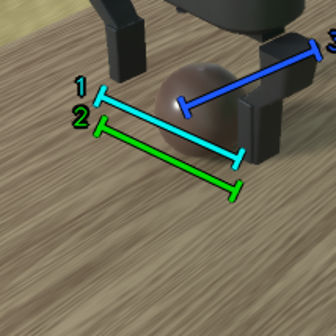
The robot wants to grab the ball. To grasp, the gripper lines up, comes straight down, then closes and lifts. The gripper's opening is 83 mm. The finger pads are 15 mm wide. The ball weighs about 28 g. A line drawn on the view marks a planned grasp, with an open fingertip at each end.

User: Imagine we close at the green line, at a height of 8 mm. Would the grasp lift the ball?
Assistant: No.
